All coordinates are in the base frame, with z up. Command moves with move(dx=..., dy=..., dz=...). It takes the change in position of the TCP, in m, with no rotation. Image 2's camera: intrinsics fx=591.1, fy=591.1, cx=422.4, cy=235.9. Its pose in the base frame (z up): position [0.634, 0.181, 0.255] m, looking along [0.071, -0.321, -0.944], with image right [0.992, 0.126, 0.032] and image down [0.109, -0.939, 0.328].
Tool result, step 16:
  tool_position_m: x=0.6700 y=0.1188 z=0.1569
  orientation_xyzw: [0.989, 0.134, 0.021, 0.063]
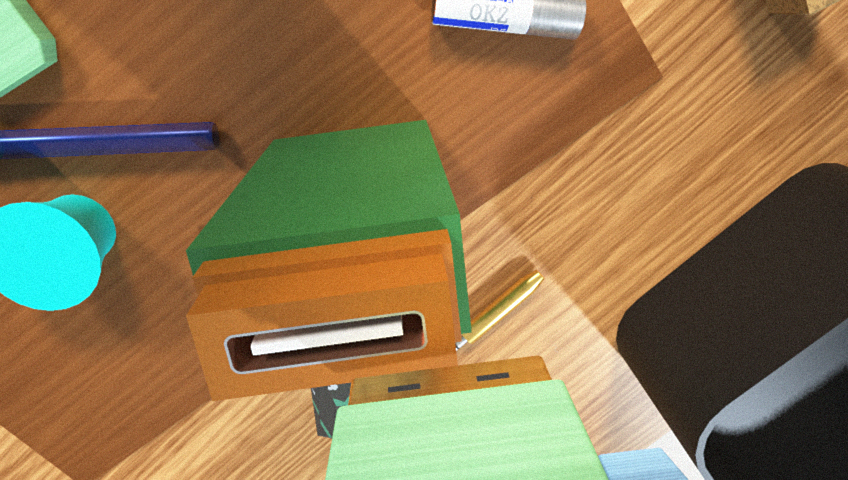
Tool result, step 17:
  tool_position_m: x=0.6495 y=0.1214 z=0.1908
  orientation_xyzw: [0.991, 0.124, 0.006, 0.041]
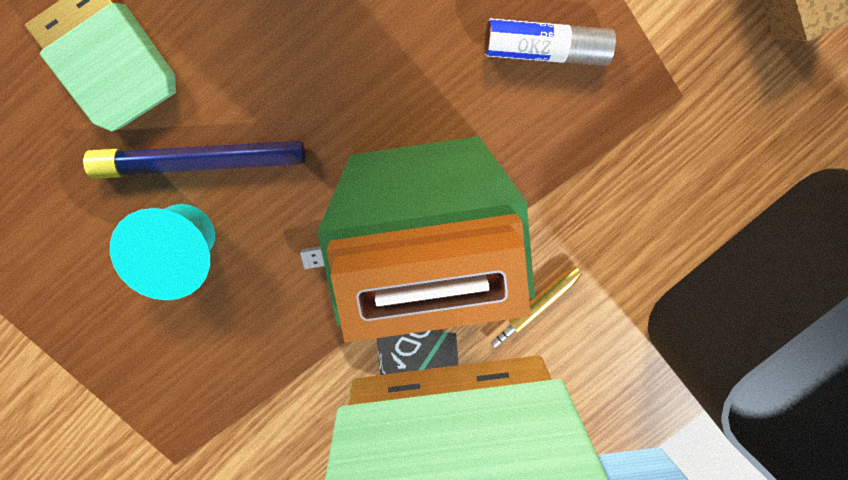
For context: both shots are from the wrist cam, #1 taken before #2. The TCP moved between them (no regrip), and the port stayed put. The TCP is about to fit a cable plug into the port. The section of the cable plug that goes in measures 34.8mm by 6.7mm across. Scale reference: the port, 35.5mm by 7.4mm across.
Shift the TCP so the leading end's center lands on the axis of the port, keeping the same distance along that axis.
move(dx=-0.0010, dy=-0.0008, dz=0.0000)

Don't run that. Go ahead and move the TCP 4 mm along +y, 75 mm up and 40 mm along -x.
move(dx=-0.0400, dy=0.0040, dz=0.0750)

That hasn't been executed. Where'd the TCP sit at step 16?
x=0.6700 y=0.1188 z=0.1569
